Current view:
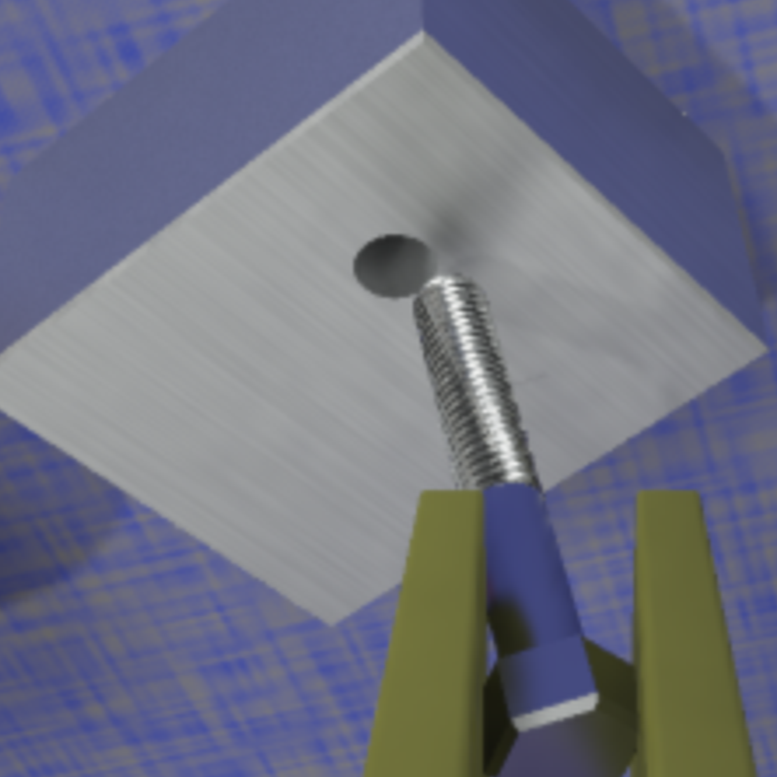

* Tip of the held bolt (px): (449, 301)
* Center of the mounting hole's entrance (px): (395, 267)
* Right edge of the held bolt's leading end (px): (485, 297)
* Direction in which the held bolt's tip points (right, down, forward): [-0.22, -0.62, 0.75]
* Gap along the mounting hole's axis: 3.8 mm
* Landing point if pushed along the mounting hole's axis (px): (447, 270)
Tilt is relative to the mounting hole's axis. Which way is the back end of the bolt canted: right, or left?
It's canted right.
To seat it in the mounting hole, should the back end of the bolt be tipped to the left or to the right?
left
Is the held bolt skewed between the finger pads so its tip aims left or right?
Left
